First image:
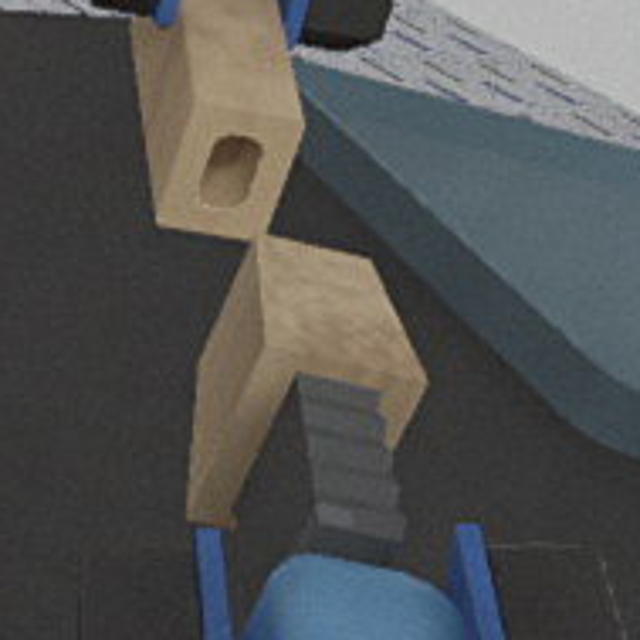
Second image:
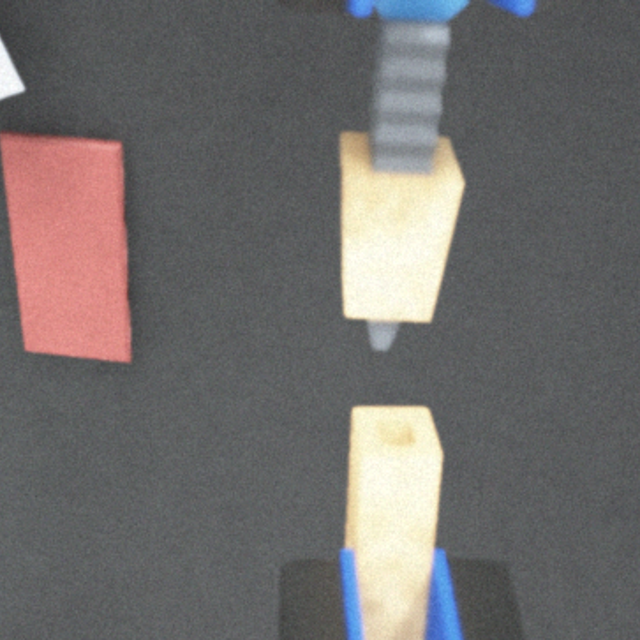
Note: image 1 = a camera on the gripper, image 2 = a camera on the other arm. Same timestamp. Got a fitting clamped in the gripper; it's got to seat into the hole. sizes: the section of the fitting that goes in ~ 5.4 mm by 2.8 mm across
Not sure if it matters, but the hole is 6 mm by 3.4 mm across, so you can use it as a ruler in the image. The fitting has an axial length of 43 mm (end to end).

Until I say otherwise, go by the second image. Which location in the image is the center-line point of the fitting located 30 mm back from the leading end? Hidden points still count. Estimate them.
(413, 14)
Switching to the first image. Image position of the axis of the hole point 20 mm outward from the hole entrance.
(264, 369)
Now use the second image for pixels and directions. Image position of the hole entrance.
(395, 431)
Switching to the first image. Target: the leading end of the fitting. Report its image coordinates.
(276, 265)
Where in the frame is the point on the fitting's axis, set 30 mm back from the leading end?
(326, 598)
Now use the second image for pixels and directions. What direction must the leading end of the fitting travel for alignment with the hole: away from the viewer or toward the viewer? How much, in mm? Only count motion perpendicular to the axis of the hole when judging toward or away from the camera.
Away, 0.3 mm
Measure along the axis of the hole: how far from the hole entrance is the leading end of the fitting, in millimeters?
9.4 mm
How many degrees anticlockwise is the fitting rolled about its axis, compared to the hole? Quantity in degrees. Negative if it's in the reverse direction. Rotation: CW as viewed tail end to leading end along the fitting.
-3
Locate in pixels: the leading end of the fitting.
(379, 343)
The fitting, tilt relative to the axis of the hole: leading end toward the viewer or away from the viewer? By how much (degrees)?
Away, 1°
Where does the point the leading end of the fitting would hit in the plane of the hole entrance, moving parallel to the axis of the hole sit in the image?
(374, 431)
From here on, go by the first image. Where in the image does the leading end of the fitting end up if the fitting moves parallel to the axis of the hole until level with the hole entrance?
(259, 178)
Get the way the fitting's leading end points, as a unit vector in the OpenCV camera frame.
[-0.01, -0.62, 0.79]
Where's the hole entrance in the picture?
(229, 173)
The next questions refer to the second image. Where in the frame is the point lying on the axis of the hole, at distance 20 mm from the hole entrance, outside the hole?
(409, 235)
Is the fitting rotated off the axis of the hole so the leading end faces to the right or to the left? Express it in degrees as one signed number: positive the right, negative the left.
-2
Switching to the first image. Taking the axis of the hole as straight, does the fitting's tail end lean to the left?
Yes
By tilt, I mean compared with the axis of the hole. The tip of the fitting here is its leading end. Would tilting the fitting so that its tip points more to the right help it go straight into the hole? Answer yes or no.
no
